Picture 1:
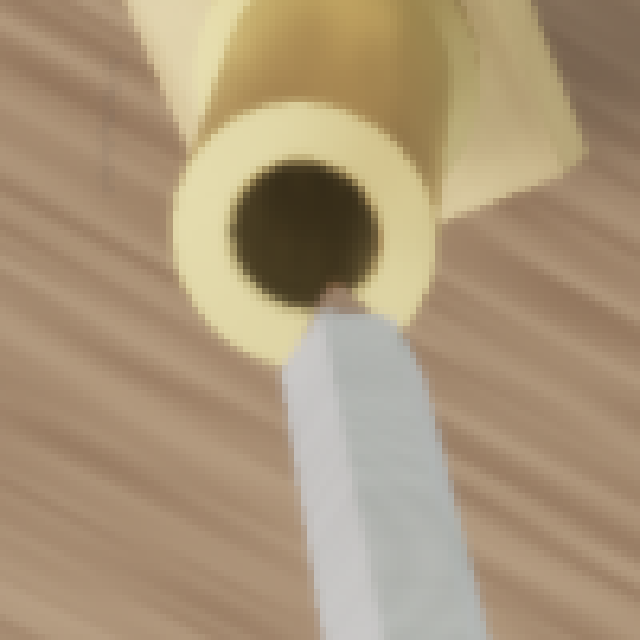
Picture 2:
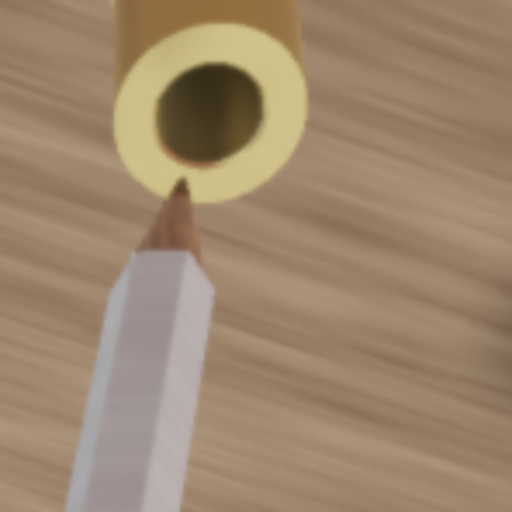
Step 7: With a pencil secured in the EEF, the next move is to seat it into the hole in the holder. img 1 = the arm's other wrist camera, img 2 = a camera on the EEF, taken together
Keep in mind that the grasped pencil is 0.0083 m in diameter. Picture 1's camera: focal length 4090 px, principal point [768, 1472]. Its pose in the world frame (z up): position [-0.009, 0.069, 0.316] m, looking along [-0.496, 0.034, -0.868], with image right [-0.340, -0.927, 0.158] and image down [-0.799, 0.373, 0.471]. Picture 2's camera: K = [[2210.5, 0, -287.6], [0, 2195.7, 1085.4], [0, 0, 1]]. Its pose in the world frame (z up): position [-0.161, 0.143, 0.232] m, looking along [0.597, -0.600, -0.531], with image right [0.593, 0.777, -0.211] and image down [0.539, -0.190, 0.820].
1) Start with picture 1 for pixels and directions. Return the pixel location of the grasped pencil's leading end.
[335, 287]
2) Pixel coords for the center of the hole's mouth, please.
[304, 237]
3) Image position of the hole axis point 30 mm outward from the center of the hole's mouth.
[275, 371]
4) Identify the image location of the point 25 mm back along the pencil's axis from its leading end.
[362, 420]
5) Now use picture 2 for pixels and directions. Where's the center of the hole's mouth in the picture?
[209, 116]
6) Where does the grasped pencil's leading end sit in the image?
[182, 180]
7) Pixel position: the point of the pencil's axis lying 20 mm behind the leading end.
[158, 312]
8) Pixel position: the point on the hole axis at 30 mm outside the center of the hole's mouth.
[217, 312]
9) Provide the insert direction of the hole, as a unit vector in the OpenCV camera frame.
[0.11, -0.79, 0.60]
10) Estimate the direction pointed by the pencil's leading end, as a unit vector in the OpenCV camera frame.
[0.22, -0.77, 0.59]
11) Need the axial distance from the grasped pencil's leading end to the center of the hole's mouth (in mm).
10
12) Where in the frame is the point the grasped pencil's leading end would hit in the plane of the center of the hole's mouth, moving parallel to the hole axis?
[180, 117]
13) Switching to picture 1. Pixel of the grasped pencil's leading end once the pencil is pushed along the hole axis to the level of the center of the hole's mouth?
[343, 244]
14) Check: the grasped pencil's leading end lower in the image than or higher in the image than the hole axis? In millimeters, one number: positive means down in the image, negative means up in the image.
0
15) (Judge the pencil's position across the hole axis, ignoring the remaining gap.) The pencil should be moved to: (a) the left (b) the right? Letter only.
a
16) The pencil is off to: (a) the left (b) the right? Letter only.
b
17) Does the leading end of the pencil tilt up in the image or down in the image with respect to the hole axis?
up
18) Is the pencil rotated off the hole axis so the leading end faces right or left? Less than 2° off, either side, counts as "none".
left
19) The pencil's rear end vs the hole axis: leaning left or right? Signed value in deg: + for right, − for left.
6
